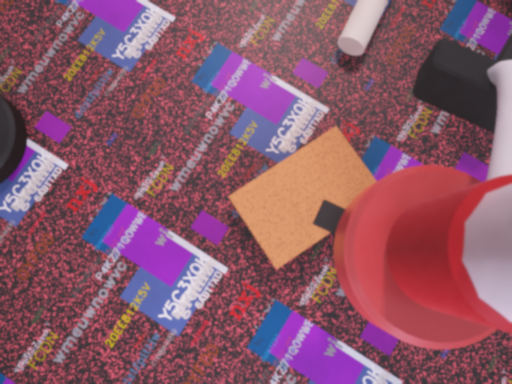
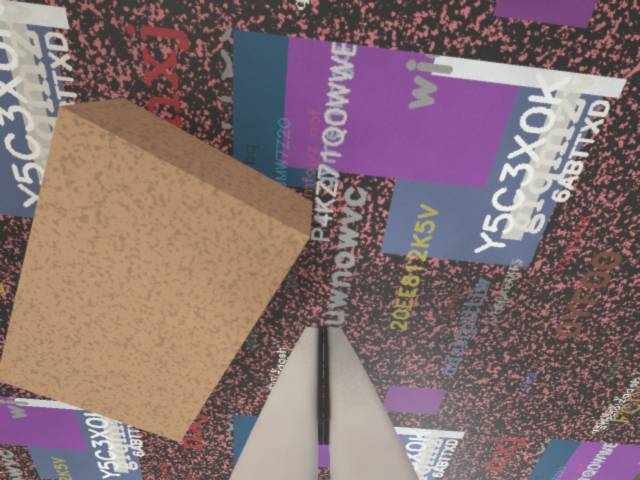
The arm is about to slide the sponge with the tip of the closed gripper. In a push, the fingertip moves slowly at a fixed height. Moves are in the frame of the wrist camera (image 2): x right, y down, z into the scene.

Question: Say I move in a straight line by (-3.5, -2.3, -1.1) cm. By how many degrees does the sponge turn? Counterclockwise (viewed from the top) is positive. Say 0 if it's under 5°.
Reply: 15

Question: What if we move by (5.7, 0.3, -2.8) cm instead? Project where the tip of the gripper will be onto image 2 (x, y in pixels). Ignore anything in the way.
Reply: (518, 374)
